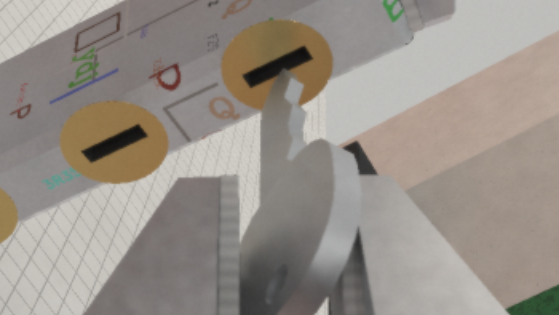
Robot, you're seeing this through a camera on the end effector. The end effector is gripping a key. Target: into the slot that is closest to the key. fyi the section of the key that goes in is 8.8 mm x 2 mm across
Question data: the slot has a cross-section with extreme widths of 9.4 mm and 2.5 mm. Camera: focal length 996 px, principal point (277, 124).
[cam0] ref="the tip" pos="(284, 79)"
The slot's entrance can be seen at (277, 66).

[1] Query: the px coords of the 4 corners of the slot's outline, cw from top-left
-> (241, 74), (304, 44), (313, 58), (250, 88)

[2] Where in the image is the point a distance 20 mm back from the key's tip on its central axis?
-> (286, 162)

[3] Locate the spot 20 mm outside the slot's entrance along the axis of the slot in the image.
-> (291, 167)

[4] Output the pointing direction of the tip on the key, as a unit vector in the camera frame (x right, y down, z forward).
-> [-0.01, -0.51, 0.86]

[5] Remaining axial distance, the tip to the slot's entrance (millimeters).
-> 1.3 mm

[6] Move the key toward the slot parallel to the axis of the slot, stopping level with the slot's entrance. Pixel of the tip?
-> (283, 73)

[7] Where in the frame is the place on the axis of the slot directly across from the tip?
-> (278, 72)

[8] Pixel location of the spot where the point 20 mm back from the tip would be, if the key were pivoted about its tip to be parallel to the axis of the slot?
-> (299, 181)

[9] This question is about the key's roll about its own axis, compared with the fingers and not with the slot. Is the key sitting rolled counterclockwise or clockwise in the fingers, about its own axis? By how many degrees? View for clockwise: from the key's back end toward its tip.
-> 30° clockwise

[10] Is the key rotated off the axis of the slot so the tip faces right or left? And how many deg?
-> 3° right

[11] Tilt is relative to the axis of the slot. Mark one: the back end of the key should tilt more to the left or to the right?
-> right

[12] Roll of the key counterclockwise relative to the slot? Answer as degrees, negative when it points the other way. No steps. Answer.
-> 31

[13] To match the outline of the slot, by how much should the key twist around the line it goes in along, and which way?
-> Clockwise, 31°.

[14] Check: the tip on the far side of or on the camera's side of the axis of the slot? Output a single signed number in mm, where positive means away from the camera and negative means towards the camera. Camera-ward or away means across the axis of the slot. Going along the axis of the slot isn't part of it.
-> 1.2

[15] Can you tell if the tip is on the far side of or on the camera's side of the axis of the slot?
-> Far side

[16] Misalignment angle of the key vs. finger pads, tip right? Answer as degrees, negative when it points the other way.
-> 2

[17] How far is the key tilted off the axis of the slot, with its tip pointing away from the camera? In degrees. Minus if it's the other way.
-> 9

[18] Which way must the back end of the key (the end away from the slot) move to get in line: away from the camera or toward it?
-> Away from the camera

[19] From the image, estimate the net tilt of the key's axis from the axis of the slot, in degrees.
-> 9
